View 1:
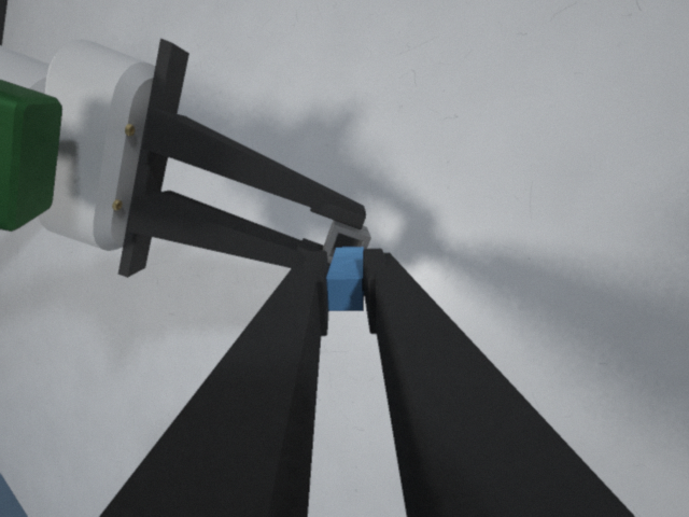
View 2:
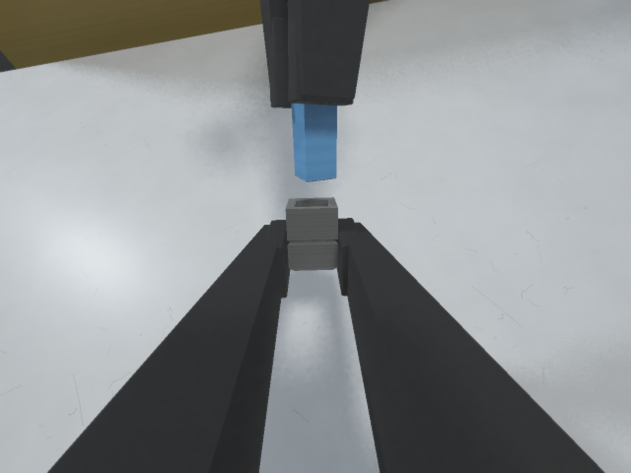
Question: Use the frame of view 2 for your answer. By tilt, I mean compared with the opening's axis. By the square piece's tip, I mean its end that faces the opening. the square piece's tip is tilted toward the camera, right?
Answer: no
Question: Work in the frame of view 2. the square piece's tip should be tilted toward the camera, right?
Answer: yes
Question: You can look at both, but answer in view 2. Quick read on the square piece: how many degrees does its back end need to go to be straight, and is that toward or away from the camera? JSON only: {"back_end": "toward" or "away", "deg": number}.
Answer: {"back_end": "away", "deg": 5}
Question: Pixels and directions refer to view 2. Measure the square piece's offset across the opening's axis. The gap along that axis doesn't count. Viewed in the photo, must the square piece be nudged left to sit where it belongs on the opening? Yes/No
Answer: Yes
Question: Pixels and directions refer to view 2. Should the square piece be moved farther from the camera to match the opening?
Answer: No
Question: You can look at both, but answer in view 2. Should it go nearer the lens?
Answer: Yes
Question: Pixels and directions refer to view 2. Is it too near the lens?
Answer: No
